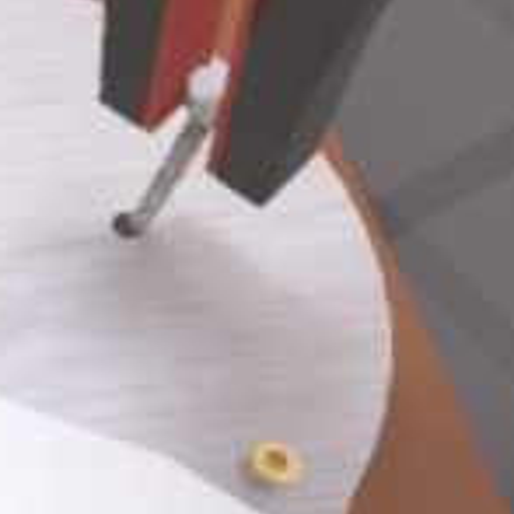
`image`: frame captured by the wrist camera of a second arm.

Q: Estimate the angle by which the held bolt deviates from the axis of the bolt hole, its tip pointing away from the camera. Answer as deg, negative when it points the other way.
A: 0
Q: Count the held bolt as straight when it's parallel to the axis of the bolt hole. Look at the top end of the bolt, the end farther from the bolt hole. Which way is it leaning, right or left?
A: Right
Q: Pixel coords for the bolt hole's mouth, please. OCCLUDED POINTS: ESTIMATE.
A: (127, 224)
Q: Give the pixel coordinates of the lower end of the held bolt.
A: (141, 222)
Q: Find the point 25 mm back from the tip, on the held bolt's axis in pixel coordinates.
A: (215, 99)
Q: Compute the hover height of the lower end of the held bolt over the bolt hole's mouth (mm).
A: 1.1 mm
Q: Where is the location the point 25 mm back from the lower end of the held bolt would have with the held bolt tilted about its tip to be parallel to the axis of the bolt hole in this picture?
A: (170, 85)
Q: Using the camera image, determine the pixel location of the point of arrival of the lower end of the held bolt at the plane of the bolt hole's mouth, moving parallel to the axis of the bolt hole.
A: (140, 227)
